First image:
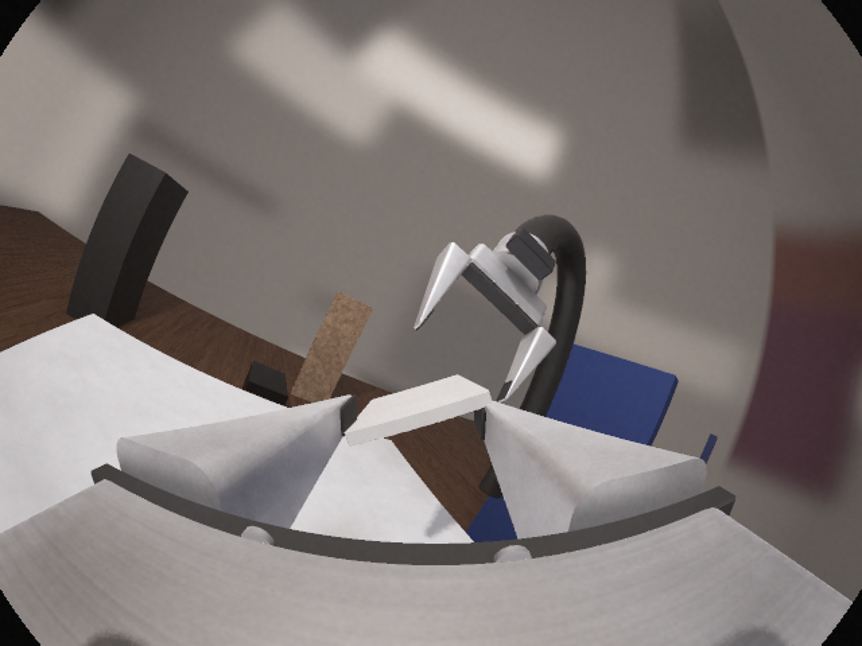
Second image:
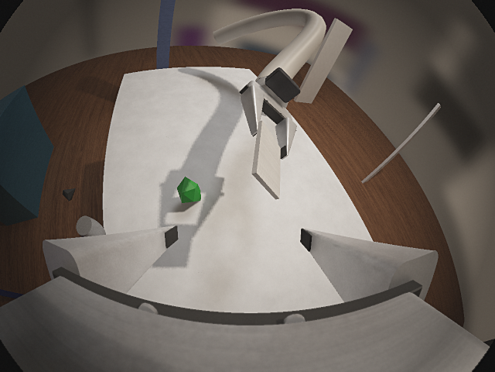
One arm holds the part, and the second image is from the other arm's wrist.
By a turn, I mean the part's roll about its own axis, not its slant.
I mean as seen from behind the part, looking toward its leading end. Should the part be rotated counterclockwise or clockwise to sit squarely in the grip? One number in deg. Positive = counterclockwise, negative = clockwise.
-17

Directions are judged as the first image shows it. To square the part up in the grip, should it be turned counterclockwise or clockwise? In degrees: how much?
17° clockwise

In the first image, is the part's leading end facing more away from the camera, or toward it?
Away
